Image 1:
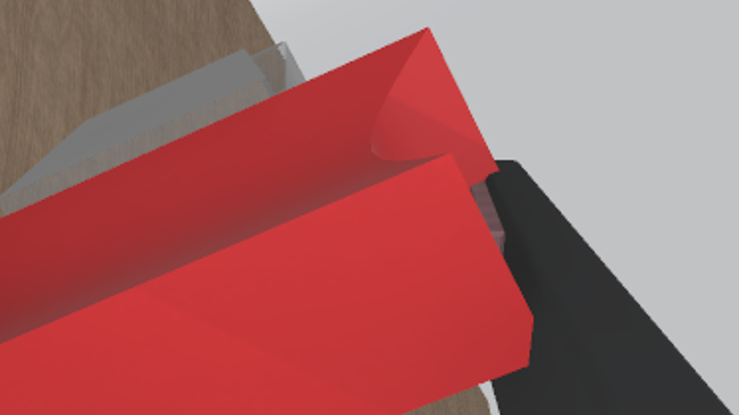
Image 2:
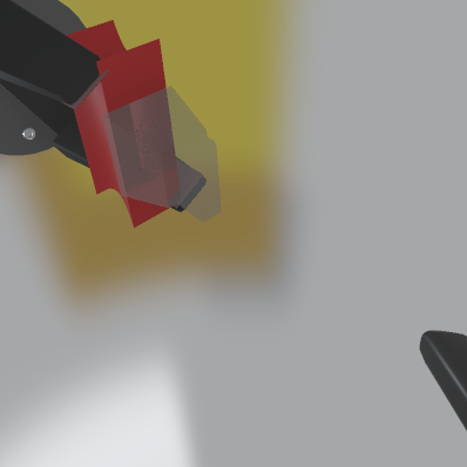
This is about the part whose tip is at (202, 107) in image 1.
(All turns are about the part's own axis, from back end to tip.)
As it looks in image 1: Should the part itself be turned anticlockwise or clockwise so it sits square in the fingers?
Clockwise
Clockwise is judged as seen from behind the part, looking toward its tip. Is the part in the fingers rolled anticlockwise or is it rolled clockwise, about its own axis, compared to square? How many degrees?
28° anticlockwise
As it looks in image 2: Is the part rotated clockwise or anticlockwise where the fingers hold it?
Clockwise
